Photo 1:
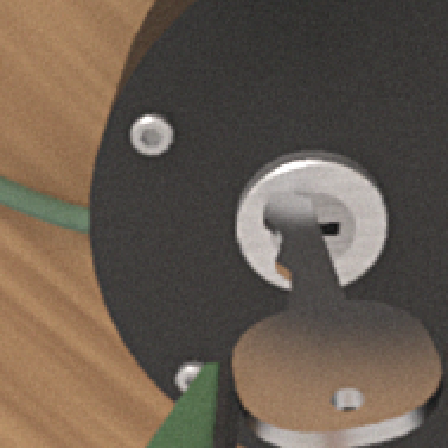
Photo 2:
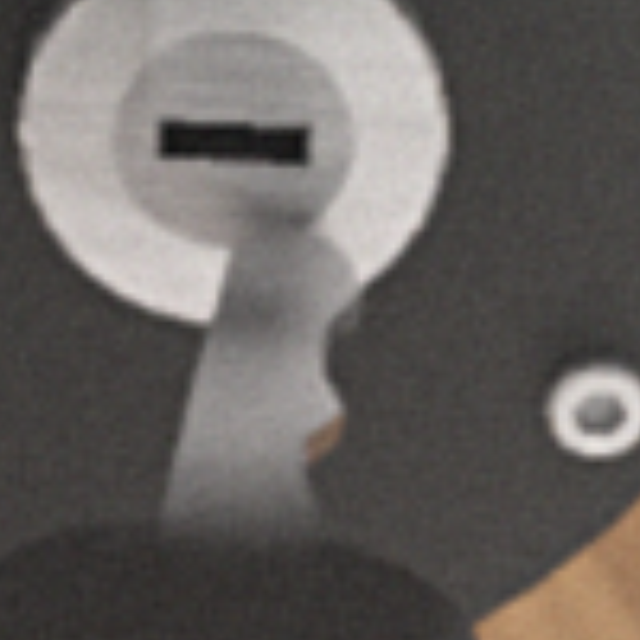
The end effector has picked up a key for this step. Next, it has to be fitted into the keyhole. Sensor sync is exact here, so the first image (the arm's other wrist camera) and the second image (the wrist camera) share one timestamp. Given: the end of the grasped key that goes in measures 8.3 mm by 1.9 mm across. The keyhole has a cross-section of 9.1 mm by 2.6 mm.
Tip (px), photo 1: [281, 198]
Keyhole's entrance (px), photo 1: [312, 230]
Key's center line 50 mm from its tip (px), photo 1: [342, 391]
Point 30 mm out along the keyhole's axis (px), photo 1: [324, 338]
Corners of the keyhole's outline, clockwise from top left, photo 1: [285, 226], [339, 221], [340, 234], [286, 239]
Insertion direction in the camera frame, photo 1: [-0.07, -0.57, 0.82]
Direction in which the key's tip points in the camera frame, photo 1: [-0.19, -0.56, 0.81]
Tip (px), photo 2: [304, 248]
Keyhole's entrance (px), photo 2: [233, 142]
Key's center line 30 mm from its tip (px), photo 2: [246, 518]
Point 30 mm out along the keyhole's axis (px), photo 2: [234, 406]
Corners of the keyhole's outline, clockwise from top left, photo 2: [157, 118], [312, 126], [309, 166], [155, 158]
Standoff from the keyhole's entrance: 0.3 mm
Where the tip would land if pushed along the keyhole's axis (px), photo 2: [303, 245]
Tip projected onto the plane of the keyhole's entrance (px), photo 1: [281, 197]

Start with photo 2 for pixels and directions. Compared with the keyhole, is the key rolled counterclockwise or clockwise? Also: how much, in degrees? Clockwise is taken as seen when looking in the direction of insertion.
0 degrees

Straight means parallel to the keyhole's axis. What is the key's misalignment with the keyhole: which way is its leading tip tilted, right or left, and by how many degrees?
Right, 7 degrees

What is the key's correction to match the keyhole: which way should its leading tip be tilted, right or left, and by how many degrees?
Left, 7 degrees

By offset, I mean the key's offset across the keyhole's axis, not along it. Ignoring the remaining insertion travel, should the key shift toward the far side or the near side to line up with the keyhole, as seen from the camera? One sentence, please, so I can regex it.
It should shift toward the near side.

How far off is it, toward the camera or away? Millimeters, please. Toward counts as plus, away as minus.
-7.0 mm

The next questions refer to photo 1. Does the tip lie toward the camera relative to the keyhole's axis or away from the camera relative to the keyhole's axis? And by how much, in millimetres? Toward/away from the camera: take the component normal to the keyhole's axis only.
Toward, 6.6 mm

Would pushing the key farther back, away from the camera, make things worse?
No

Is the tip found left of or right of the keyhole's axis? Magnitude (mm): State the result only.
Left, 4.7 mm

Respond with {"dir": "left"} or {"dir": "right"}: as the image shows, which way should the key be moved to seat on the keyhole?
{"dir": "right"}
